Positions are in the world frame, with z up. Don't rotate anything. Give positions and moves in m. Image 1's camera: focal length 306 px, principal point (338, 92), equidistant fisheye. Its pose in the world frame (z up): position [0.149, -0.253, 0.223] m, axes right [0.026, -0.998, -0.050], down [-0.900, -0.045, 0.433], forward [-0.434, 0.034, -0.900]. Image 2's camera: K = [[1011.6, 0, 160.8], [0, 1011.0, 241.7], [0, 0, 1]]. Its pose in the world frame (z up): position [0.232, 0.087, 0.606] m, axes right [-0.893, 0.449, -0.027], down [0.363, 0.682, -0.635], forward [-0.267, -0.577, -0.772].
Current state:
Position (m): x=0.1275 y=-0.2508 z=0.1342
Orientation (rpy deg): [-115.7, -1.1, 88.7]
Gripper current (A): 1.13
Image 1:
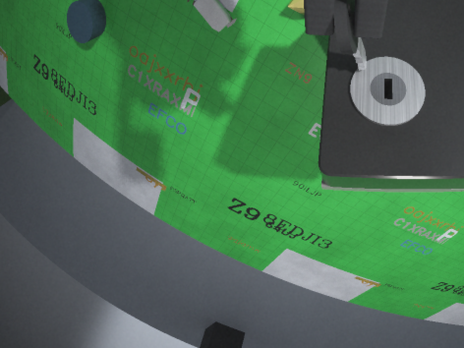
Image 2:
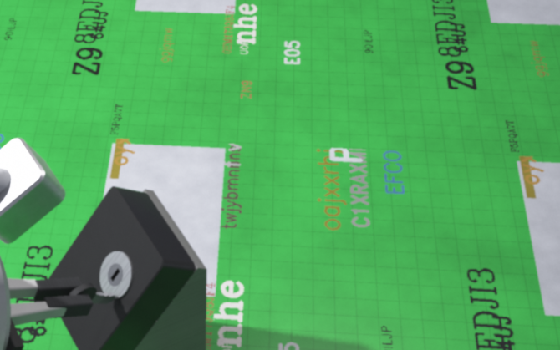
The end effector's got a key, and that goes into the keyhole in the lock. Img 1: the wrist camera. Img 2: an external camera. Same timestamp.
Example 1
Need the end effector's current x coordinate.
0.1275
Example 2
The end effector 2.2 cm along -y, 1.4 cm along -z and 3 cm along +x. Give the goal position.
x=0.1575 y=-0.2728 z=0.1202
